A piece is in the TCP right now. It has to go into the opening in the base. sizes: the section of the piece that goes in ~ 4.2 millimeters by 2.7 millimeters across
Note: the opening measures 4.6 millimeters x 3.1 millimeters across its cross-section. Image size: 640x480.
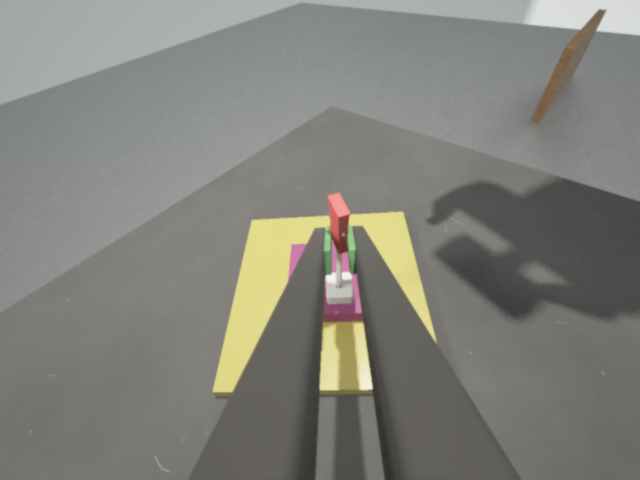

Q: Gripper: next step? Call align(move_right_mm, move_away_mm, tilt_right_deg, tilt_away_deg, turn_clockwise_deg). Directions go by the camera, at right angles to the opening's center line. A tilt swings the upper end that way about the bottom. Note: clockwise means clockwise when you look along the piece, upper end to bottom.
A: align(0.0, 0.0, -2, 1, 18)
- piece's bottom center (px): [339, 284]
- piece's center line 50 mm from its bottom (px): [338, 216]
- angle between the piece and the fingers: 61 degrees
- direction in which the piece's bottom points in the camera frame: [0.05, 0.65, 0.76]
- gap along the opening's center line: 0.2 mm
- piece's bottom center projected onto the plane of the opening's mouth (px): [339, 284]
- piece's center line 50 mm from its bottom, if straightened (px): [334, 214]
